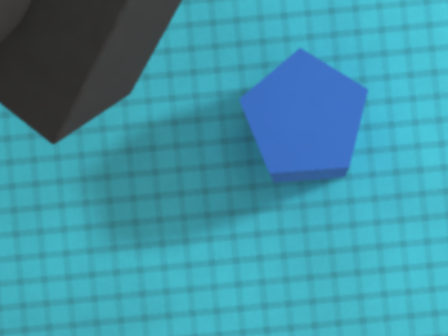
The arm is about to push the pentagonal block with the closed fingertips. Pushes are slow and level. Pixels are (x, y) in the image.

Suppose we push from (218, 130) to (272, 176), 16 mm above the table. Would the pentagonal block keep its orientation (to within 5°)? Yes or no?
No
